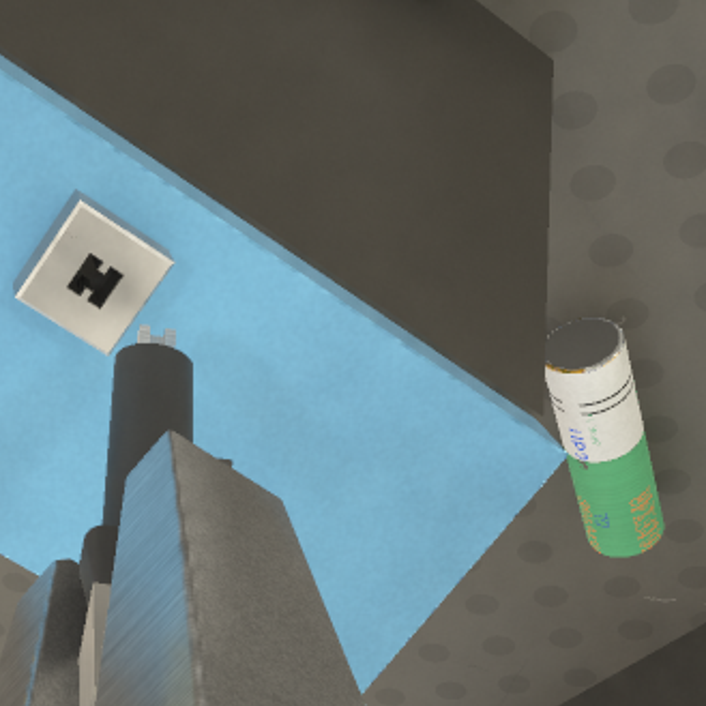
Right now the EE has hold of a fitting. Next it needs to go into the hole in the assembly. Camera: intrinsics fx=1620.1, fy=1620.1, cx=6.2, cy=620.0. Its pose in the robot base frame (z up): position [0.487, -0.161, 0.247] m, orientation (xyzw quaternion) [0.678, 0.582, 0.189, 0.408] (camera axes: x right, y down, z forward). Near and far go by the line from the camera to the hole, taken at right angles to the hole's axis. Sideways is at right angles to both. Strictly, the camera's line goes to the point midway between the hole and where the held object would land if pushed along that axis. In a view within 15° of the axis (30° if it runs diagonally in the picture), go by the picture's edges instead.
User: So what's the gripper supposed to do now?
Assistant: Swing the fitting's back end 11° to the right and 7° toward the viewer, pivoting on its tip. Roll it 26° clockwise, as seen from its back end. Move the fitting 3.7 mm to the left and 6.2 mm toward the viewer. Then push it straight in.
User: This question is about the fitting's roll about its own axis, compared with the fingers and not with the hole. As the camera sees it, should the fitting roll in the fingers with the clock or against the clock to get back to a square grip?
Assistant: with the clock
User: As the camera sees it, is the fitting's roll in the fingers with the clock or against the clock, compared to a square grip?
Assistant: against the clock
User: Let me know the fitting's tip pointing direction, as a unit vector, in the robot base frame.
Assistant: [0.20, -0.18, -0.96]
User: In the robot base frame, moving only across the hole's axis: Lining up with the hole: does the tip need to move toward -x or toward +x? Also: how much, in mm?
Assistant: -x, 5.5 mm
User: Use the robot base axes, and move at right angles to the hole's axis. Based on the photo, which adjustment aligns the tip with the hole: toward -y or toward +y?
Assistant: -y
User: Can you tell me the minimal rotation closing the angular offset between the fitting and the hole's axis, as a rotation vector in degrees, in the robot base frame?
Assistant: [-10, -8, 0]
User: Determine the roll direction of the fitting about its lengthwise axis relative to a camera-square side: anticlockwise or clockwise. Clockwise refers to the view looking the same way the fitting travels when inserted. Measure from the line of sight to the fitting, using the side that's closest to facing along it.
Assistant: clockwise
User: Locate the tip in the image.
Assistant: [154, 341]
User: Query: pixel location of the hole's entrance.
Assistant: [95, 281]
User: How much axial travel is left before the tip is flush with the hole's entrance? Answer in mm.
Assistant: 7.7 mm
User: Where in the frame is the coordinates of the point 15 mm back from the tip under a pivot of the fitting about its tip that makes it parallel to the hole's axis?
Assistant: [174, 391]
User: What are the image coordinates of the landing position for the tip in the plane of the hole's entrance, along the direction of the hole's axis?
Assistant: [145, 319]
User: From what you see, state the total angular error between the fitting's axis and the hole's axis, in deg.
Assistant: 13°
